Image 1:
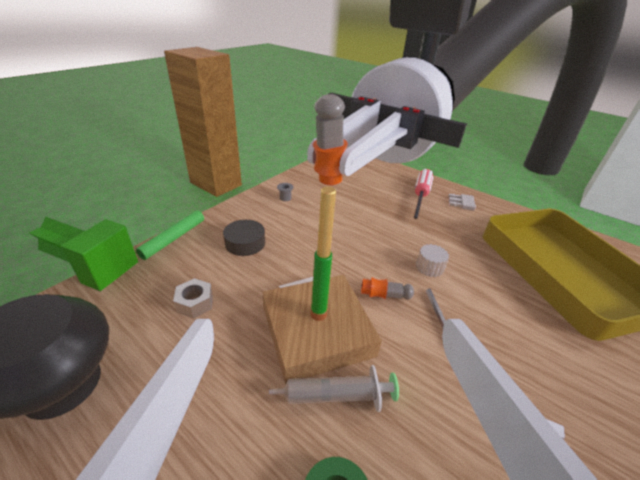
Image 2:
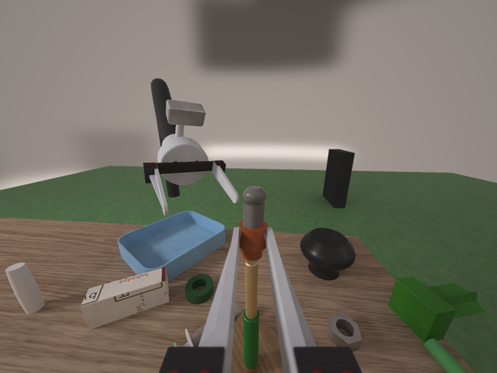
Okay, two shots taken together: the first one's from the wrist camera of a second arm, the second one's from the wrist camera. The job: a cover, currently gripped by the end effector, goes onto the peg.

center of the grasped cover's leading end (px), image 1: [330, 179]
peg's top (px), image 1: [328, 189]
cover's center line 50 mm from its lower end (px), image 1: [329, 101]
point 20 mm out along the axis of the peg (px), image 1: [330, 161]
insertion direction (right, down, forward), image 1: [-0.06, 0.79, 0.62]
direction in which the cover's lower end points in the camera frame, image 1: [0.04, 0.75, 0.66]
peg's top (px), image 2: [251, 260]
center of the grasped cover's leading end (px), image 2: [251, 254]
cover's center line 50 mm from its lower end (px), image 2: [255, 191]
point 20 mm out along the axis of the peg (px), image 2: [251, 238]
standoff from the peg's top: 0.69 cm
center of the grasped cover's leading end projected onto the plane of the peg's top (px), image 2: [251, 262]
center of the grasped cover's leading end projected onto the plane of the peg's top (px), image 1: [329, 188]

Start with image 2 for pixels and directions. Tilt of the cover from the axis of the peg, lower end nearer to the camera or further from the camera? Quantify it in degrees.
nearer, 5.8°

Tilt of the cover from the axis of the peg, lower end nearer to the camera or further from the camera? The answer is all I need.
nearer

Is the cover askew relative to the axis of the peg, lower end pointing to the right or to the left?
left

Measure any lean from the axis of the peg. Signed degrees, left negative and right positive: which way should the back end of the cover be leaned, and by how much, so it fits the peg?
-2.4°

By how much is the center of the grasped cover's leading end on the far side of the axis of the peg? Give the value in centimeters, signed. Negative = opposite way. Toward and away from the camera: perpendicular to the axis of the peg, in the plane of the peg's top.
-0.16

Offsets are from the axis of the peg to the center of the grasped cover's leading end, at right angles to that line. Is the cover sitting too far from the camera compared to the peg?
No

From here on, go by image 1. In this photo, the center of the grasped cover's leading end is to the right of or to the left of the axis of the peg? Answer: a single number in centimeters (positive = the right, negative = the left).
0.08
